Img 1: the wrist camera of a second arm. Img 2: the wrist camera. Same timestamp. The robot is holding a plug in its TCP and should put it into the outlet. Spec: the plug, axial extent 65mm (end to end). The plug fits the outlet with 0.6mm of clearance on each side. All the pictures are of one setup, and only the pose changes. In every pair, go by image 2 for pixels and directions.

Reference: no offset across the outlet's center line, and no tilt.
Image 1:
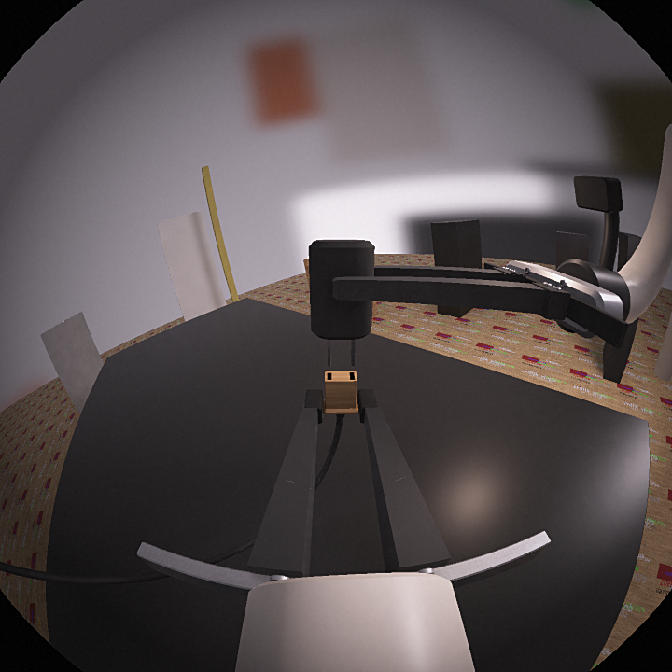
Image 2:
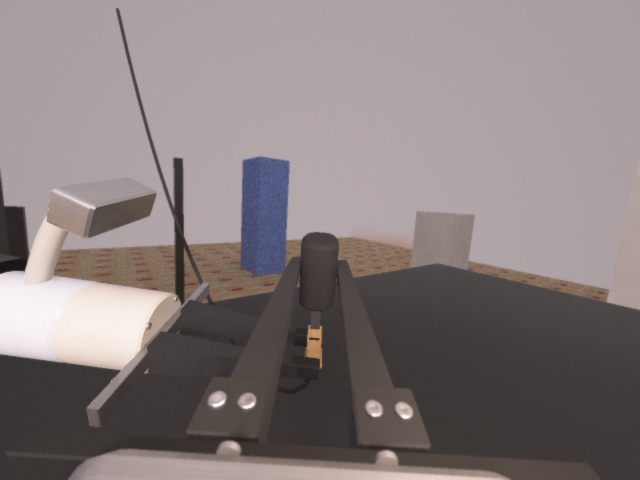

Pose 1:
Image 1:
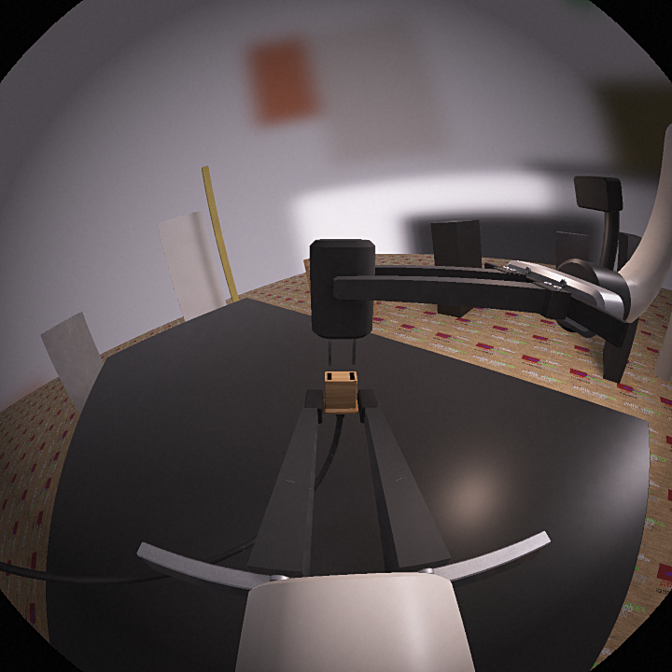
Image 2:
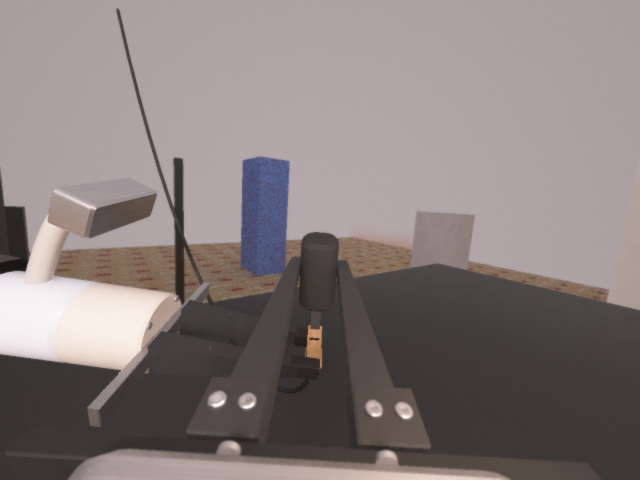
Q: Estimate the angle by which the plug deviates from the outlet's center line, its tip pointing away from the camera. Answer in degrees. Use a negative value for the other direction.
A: 0
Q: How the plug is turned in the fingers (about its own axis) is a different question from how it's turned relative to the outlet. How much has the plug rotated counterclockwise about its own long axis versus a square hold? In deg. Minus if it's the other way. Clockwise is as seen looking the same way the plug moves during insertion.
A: 0
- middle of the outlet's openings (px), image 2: (314, 333)
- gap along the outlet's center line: 9 mm

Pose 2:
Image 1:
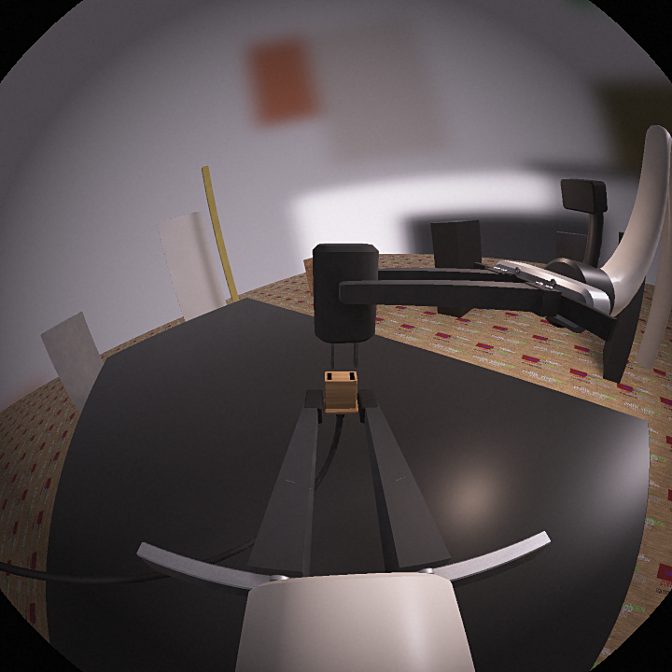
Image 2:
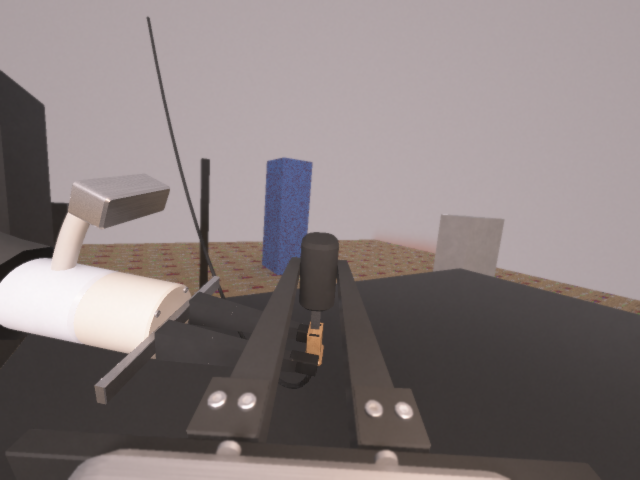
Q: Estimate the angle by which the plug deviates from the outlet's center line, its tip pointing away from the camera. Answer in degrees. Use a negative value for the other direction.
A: 0
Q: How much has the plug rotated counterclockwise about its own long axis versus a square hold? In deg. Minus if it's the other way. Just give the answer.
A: 0
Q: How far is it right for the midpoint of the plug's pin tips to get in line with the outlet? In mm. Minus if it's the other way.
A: 0
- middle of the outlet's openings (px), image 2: (315, 329)
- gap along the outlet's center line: 7 mm
